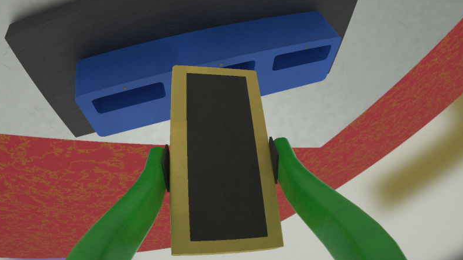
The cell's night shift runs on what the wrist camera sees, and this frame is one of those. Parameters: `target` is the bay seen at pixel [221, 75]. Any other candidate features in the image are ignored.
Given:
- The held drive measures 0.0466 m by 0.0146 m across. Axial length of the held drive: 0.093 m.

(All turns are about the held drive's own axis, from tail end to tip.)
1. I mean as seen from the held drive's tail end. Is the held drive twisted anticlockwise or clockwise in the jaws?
Clockwise
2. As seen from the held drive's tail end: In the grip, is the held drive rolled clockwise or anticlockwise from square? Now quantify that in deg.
Clockwise, 12°
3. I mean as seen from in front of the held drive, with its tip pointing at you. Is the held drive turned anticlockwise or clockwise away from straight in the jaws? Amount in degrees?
Anticlockwise, 12°
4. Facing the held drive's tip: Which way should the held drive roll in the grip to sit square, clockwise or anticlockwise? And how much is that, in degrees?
Clockwise, 12°
